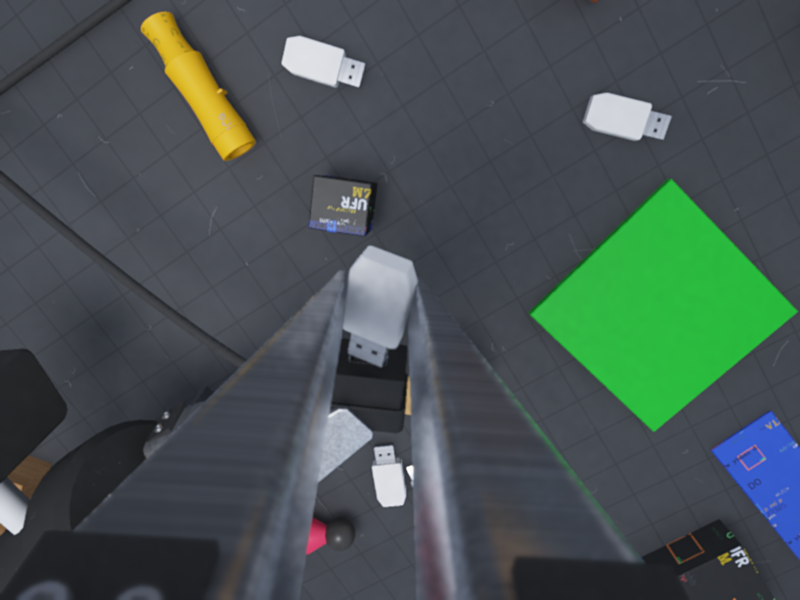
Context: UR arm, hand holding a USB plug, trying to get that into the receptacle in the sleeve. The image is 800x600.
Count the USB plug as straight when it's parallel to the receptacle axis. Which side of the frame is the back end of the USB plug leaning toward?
Right
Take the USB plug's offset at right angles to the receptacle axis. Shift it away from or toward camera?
Away
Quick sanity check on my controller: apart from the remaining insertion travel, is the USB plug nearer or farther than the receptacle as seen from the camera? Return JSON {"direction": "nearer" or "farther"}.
{"direction": "nearer"}
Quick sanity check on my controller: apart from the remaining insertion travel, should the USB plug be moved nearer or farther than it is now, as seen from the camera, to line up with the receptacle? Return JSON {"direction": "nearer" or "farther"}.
{"direction": "farther"}
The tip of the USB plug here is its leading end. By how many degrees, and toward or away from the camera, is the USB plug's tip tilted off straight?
10 degrees, away from the camera.
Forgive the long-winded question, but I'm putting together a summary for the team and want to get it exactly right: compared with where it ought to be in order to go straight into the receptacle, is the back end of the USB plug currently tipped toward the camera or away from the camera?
Toward
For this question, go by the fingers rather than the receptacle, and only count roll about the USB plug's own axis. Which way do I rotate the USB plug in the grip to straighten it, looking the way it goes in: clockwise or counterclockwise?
counterclockwise
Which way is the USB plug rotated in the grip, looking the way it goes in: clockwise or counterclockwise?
clockwise
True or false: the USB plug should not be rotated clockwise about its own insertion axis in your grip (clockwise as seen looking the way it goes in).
True
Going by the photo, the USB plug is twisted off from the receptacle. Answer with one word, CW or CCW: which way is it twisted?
CW
